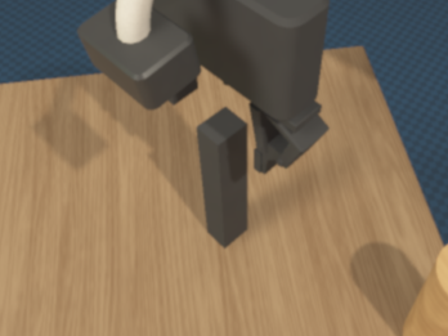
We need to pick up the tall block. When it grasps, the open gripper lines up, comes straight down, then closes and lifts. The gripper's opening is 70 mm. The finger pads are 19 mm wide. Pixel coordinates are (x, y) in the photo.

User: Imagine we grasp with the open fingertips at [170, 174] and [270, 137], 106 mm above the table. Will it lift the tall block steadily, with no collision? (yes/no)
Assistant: yes
